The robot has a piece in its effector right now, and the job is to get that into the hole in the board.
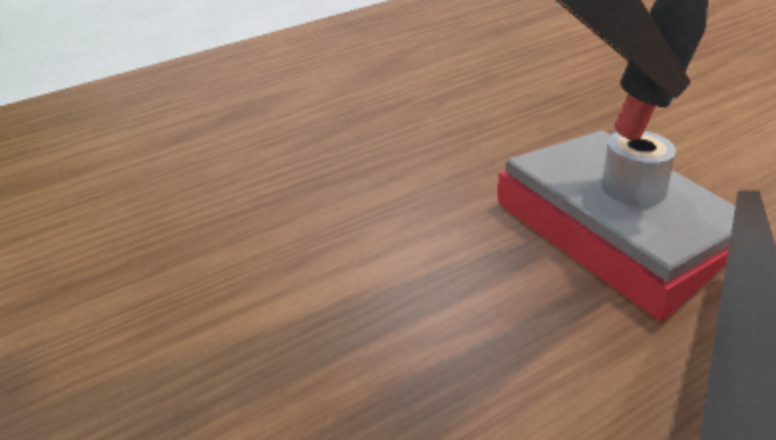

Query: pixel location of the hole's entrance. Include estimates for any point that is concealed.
(642, 145)
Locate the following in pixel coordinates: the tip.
(626, 134)
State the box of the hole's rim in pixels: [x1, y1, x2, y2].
[627, 138, 657, 152]
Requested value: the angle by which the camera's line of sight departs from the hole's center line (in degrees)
63.8°
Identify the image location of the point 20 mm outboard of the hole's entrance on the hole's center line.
(653, 83)
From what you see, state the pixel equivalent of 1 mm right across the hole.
3.3
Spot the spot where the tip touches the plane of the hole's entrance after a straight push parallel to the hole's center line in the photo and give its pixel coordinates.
(624, 147)
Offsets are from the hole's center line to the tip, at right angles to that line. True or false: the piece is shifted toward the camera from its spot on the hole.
True
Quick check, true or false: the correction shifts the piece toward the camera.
False
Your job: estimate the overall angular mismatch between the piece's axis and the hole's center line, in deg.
13.8°
